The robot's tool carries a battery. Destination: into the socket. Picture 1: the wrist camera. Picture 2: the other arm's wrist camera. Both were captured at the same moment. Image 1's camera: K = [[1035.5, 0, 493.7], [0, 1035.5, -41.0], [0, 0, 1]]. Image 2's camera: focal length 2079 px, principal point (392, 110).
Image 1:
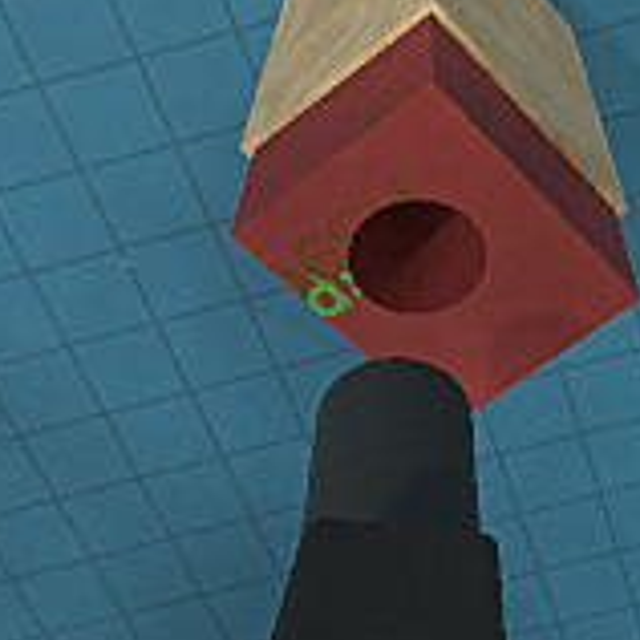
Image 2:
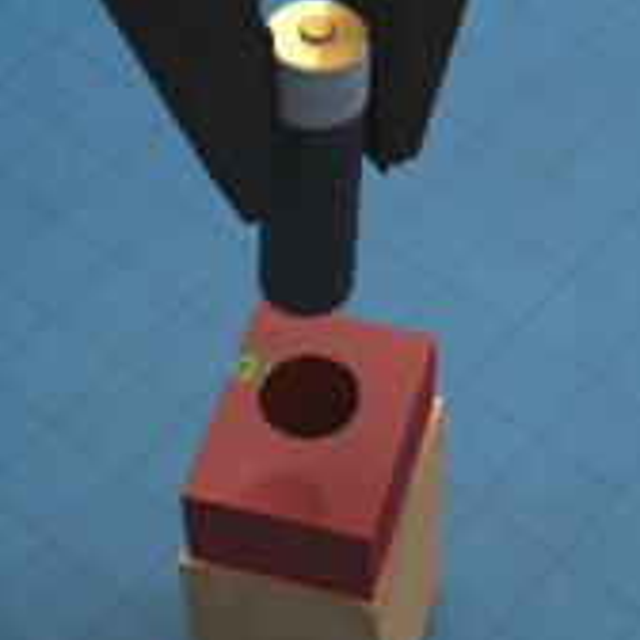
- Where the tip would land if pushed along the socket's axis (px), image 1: (400, 247)
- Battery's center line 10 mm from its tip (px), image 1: (392, 506)
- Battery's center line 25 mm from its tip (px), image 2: (311, 165)
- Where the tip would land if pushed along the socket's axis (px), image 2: (311, 383)
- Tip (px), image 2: (305, 282)
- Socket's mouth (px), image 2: (309, 396)
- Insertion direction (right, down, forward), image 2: [0.00, 0.68, 0.73]
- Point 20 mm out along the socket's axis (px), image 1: (416, 388)

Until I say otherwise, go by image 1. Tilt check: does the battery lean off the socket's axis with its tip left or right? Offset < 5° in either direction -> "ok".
ok

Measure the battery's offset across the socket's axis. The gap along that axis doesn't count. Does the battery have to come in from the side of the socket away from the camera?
No

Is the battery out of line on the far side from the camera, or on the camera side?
On the camera side, 1.5 mm.
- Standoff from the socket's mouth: 25.4 mm
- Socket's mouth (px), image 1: (417, 258)
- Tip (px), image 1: (395, 419)

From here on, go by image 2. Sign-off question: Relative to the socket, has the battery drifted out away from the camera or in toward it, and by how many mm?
Out away from the camera, 2.5 mm

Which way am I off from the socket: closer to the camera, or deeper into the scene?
Deeper into the scene.

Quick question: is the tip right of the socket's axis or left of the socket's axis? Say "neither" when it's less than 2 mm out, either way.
neither
